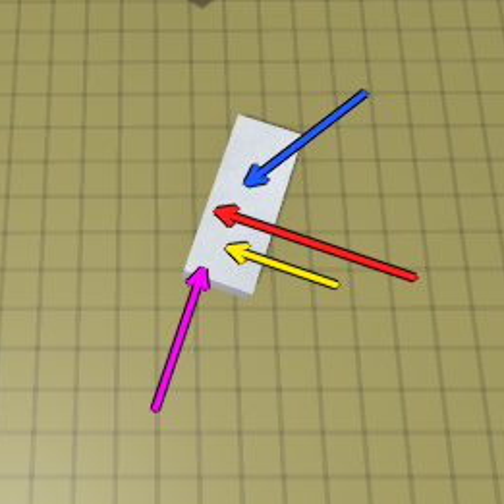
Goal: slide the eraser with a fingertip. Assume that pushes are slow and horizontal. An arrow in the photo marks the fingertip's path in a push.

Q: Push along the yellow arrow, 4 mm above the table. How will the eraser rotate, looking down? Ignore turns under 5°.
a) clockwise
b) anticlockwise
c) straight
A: a

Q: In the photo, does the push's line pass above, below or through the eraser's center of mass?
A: Below it

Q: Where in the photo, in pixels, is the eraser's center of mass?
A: [242, 206]

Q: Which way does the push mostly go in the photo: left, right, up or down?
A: left

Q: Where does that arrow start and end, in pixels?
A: From [335, 284] to [229, 248]
